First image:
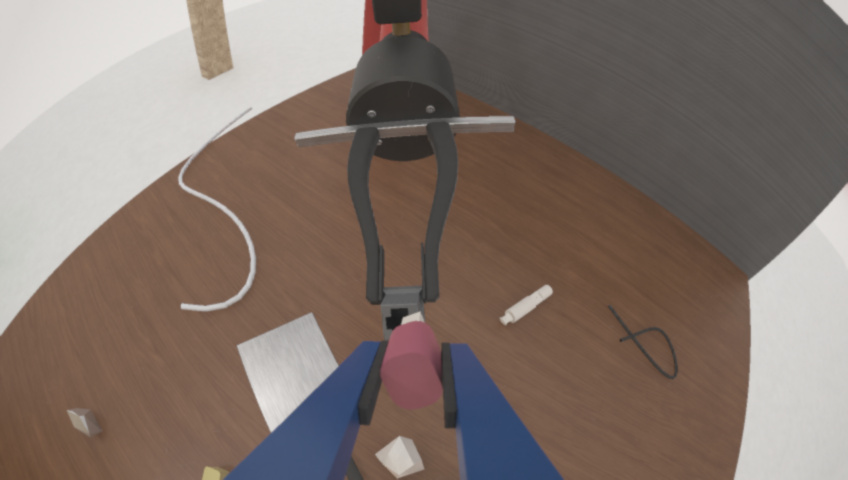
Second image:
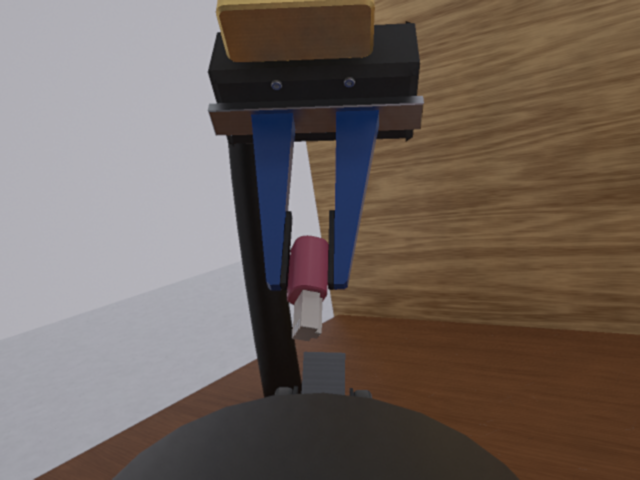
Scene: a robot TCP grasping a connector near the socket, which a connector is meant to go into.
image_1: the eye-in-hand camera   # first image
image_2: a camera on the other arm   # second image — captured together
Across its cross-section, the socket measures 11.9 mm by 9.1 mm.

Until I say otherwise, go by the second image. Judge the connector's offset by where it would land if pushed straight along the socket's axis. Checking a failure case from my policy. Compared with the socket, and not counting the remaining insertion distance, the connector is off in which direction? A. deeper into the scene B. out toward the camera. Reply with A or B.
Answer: B
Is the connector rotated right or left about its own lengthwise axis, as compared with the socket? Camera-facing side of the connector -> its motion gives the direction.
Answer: Right
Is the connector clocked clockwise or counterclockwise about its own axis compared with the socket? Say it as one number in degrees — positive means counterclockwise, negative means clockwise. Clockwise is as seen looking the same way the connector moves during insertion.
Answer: 18
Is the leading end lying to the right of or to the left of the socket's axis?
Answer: Left
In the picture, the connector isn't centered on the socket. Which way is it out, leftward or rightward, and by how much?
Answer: Leftward, 7 mm
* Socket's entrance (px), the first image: (400, 322)
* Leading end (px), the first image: (417, 328)
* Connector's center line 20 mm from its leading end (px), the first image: (415, 352)
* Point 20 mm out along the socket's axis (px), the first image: (394, 343)
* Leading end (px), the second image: (305, 334)
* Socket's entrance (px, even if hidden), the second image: (324, 360)
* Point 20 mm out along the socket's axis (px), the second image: (325, 310)
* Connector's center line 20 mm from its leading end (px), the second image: (307, 286)
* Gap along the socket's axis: 9 mm
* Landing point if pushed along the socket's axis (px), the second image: (303, 358)
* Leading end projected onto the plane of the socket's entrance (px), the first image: (418, 319)
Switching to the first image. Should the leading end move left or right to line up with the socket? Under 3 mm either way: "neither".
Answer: Left
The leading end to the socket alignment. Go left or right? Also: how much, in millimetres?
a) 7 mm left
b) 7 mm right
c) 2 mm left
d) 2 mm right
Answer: a
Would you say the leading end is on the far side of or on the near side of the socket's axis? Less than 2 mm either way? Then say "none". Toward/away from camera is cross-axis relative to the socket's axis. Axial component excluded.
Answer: Near side
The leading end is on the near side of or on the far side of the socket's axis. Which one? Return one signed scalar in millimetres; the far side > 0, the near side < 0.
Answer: -3
